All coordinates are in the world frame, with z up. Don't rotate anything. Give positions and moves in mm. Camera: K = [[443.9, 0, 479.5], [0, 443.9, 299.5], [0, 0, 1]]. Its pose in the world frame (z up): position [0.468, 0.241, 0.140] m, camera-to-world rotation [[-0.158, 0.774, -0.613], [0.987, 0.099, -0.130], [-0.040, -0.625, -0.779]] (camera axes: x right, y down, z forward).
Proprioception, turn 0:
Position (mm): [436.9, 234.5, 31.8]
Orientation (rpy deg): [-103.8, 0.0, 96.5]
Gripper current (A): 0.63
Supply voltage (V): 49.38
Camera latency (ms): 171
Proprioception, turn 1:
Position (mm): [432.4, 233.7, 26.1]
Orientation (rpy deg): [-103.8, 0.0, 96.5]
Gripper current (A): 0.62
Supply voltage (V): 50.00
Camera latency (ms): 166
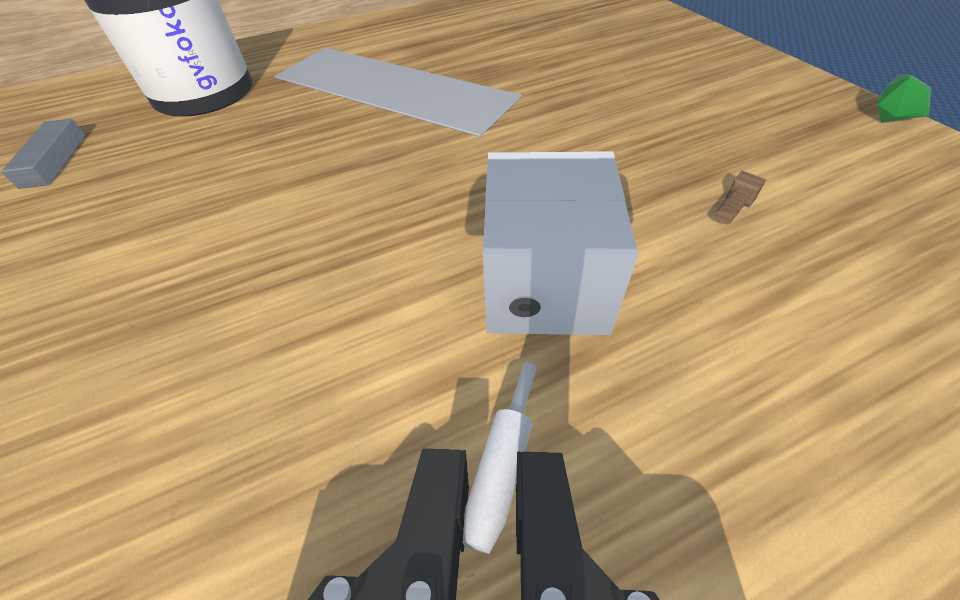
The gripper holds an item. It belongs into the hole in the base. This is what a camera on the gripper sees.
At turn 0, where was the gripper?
[436.9, 234.5, 31.8]
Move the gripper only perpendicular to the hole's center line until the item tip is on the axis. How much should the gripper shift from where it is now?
[0.1, -1.2, 0.8]
